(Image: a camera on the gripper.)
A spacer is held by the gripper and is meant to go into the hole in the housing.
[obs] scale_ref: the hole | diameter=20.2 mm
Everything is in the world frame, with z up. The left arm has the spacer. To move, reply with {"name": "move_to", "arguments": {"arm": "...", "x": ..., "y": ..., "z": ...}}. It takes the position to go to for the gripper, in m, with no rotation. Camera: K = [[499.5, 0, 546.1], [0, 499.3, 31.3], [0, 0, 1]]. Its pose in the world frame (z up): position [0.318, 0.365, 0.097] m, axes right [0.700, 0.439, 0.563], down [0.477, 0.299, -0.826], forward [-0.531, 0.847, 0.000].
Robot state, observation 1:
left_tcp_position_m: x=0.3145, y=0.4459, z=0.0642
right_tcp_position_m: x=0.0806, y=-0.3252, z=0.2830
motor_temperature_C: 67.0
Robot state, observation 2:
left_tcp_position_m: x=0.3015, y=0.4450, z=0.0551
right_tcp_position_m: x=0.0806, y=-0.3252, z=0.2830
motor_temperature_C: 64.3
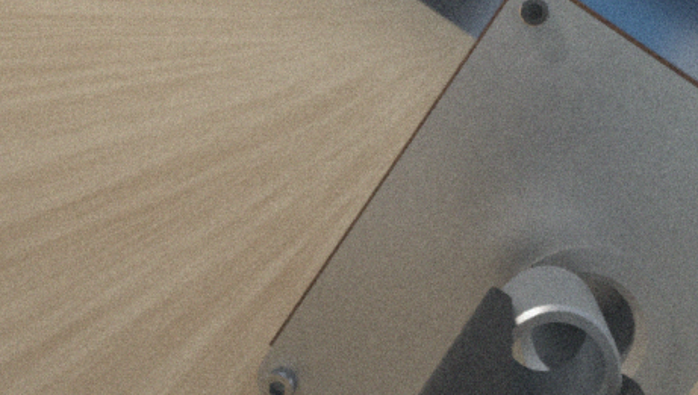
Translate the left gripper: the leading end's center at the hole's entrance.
{"name": "move_to", "arguments": {"arm": "left", "x": 0.3059, "y": 0.4563, "z": 0.0538}}
